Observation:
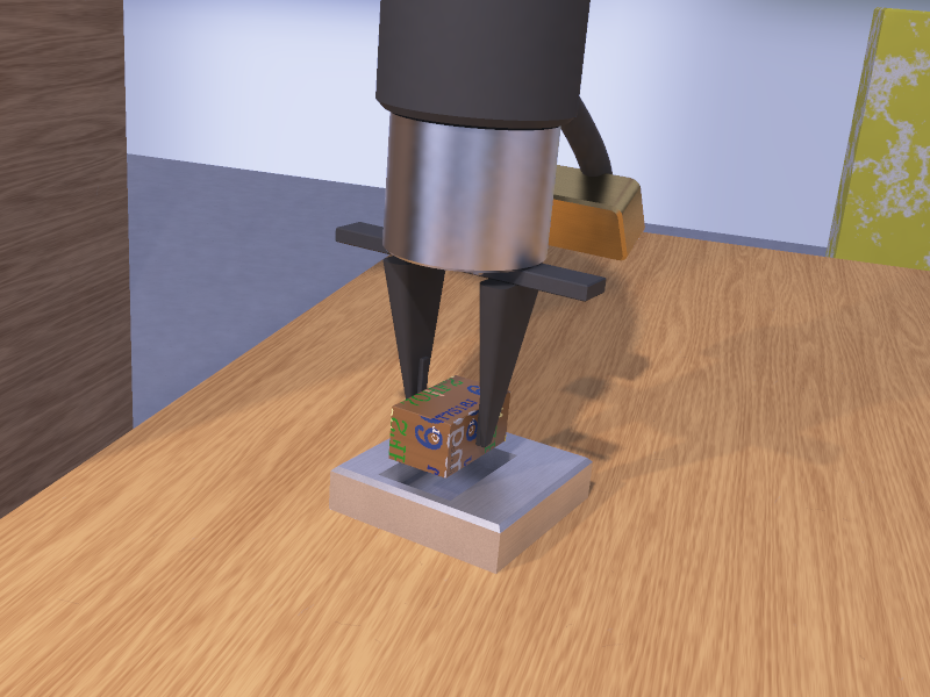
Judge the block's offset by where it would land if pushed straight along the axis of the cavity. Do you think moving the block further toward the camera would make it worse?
Yes
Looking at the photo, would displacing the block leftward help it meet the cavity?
No
